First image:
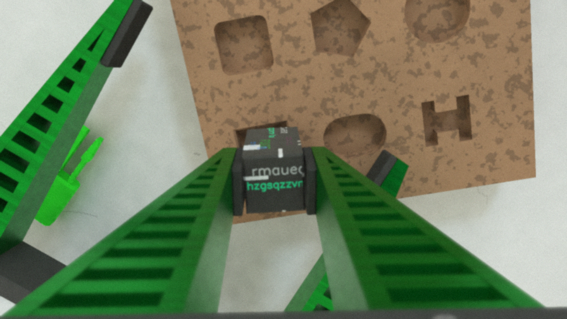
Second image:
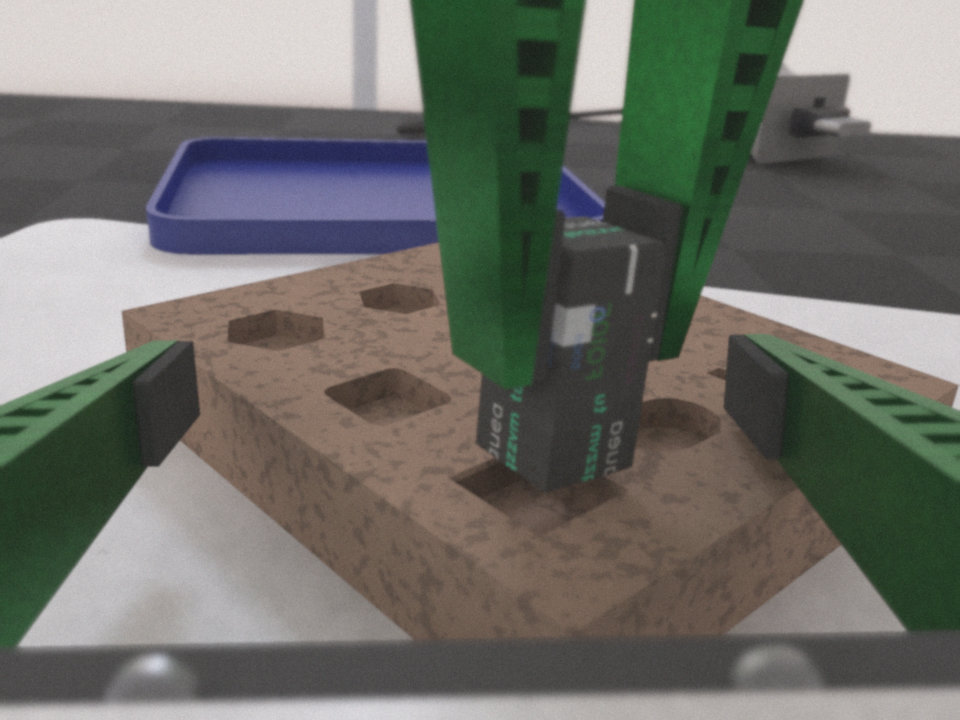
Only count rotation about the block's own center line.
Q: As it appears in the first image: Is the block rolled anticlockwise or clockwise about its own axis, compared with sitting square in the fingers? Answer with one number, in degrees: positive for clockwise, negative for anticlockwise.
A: -2.8
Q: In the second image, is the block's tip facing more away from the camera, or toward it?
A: away
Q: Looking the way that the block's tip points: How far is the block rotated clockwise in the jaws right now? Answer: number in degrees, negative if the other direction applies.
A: -2.8
